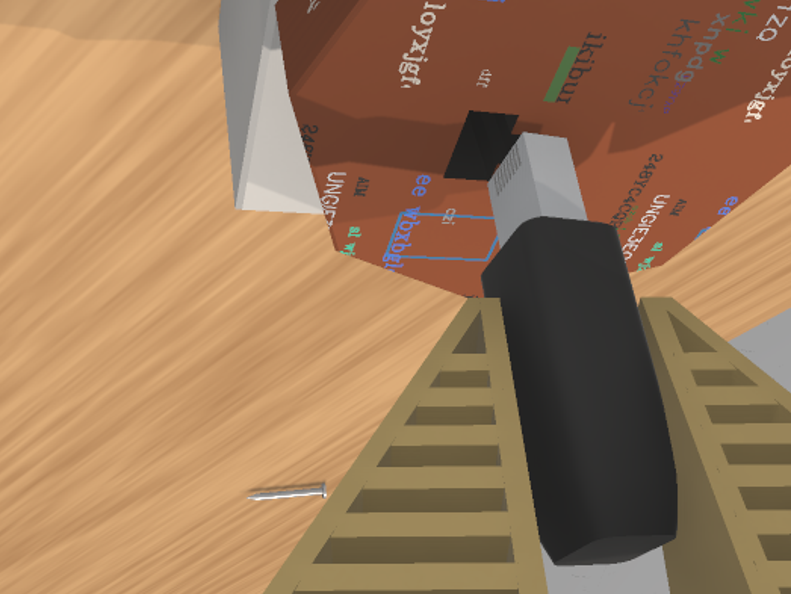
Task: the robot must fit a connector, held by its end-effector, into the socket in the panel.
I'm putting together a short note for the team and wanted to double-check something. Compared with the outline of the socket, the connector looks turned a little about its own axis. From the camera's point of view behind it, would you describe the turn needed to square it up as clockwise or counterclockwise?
Counterclockwise

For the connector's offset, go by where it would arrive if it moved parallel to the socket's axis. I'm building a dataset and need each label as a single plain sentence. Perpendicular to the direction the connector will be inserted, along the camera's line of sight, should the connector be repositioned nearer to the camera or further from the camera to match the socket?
It should be repositioned nearer to the camera.

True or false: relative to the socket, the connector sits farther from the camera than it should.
True

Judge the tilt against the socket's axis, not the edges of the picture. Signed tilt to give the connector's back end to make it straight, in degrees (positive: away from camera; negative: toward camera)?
-8°

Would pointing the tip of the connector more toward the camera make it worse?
Yes

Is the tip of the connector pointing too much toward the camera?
Yes

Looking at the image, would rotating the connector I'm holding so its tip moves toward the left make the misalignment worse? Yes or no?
No

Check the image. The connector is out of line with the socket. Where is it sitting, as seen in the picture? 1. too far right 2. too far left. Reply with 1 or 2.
1

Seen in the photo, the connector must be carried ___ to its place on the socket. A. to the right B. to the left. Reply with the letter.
B
